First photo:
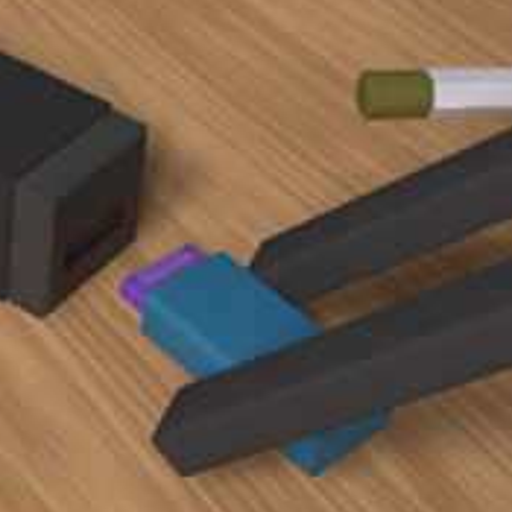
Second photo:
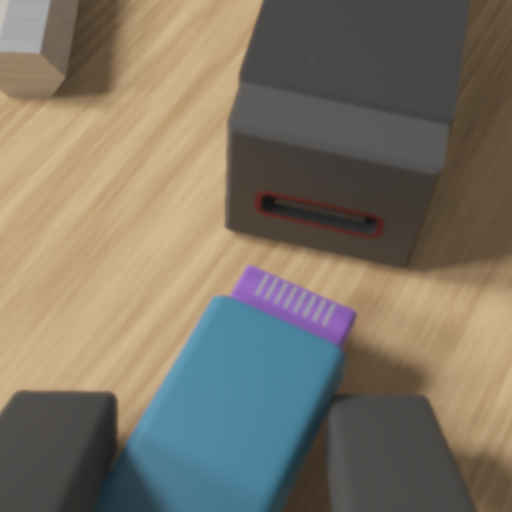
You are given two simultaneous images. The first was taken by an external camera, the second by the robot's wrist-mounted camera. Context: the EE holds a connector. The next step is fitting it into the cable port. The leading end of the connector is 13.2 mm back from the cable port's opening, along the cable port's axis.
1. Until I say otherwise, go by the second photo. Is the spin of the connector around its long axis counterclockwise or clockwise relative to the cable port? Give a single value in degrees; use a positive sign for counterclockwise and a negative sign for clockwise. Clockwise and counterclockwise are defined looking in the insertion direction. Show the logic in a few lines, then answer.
Across its tip, its midline runs from [247, 270] to [356, 317]
Matched to the cable port, that would run from [247, 268] to [356, 319]
So it's rolled about 2° counterclockwise
=> 2

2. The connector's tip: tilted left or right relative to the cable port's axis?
right
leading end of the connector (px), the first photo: [155, 268]
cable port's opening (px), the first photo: [95, 236]
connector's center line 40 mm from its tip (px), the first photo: [319, 403]
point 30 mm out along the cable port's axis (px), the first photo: [234, 310]
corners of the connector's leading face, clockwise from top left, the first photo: [120, 279], [190, 241], [188, 257], [118, 296]
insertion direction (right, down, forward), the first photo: [-0.79, -0.37, 0.49]
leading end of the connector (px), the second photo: [301, 293]
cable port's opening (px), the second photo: [318, 214]
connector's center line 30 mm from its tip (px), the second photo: [196, 493]
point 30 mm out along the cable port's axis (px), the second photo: [274, 407]
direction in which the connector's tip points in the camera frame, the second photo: [0.42, -0.70, 0.58]
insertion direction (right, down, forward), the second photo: [0.19, -0.77, 0.61]
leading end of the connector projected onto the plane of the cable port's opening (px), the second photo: [319, 215]
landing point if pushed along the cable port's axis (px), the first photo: [95, 237]
